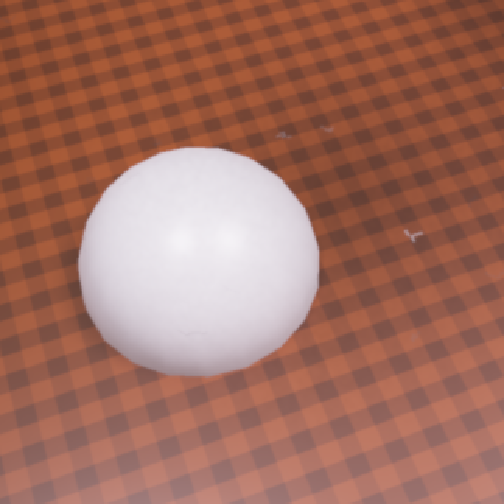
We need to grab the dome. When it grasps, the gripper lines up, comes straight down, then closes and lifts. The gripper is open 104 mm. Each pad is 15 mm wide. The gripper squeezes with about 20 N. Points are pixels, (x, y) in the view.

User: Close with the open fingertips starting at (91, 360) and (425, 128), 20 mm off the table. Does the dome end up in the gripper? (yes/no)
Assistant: no
